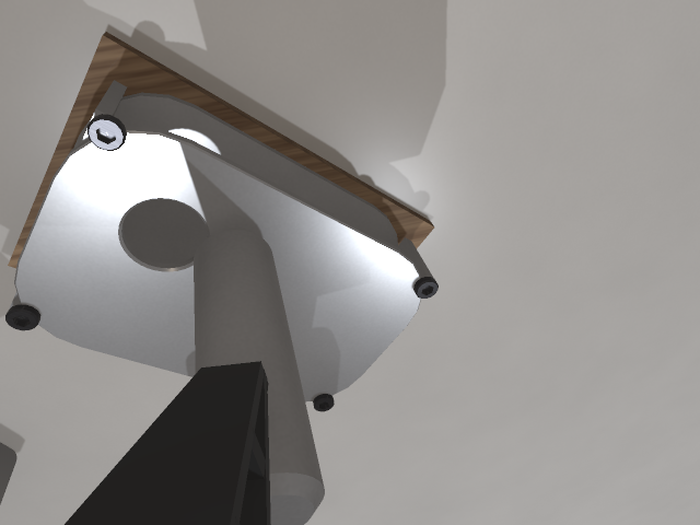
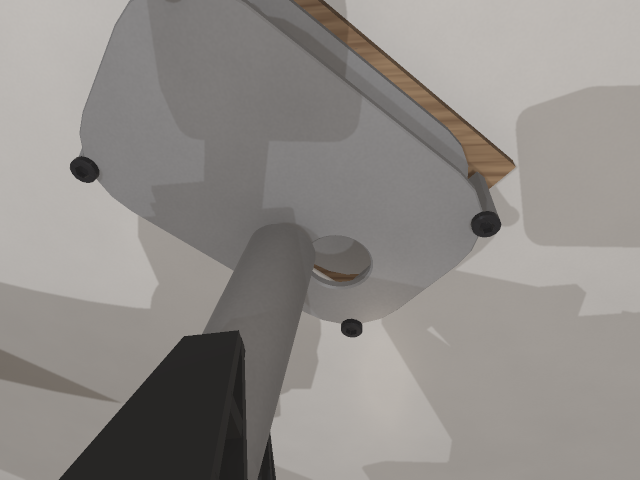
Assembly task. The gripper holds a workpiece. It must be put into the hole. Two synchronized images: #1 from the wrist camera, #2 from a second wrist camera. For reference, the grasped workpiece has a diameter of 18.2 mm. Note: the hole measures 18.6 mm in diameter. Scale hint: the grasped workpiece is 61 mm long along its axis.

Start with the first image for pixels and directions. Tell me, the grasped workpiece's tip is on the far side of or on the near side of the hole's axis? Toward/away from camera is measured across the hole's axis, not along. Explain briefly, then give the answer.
The first image: tip at (233, 256), hole at (165, 236)
The second image: tip at (283, 248), hole at (337, 263)
Let g be the gap along the axis, d the offset away from the first image's camera, and s the offset to the right in the first image
s ≈ 15.4 mm
In the first image it looks 2.0 mm out along the axis: 0.54 g + 0.84 d - 0.1 s = 2.0
In the second image it looks -2.1 mm out along the axis: 0.66 g - 0.75 d - 0.11 s = -2.1
Solving: g = 2.4 mm, d = 2.7 mm
Answer: Far side
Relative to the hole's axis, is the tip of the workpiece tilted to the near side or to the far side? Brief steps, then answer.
If it were straight, the workpiece would be seen about 34° from end-on
It's seen about 38° from end-on
Its tail end leans 38 - 34 = 4° to the far side, so its tip points to the near side
Answer: Near side
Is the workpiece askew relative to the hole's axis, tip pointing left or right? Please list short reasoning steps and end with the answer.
Tip at (233, 256)
30 mm back along its center line: (245, 352)
If it were straight, that would be at (238, 346)
The difference has a component of 7.9 px right
At about 5.39 px/mm, that's 7.9 / 5.39 = 1.5 mm
Its tail end leans asin(1.5 / 30) = 3° that way, so its tip points left
Answer: Left
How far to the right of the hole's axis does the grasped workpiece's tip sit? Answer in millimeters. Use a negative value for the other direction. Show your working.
Tip at (233, 256), hole at (165, 236)
Gap along the axis ≈ 2.5 mm
Pushed straight in, it lands at (233, 250)
Its miss has a component of 68.4 px right
Scale that way ≈ 4.45 px/mm
Offset = 68.4 / 4.45 = 15.4 mm
Answer: 15.4
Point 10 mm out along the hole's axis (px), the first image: (161, 261)
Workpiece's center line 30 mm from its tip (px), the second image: (252, 329)
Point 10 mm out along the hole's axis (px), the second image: (334, 288)
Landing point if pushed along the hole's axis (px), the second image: (285, 243)
